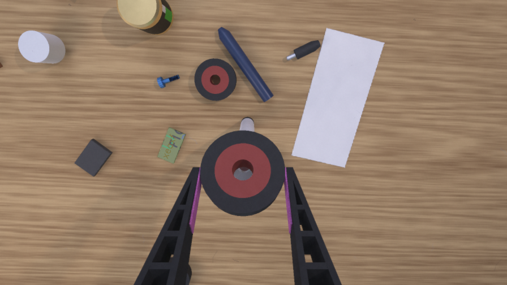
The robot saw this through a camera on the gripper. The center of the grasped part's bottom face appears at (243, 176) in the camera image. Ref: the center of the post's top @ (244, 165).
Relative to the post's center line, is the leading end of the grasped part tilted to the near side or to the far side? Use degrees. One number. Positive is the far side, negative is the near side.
+32

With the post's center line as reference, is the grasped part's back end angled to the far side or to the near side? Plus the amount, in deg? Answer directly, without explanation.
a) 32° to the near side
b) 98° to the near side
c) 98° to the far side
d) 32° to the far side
a

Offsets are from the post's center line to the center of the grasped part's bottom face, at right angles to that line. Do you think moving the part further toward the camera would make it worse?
No

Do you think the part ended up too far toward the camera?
No
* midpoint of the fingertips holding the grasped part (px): (243, 172)
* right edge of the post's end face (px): (250, 165)
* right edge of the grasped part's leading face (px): (281, 178)
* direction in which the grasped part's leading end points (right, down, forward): [-0.02, 0.33, 0.94]
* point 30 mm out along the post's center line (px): (243, 182)
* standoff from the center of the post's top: 12.4 mm
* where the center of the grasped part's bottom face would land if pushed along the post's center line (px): (243, 169)
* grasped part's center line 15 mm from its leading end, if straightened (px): (242, 186)
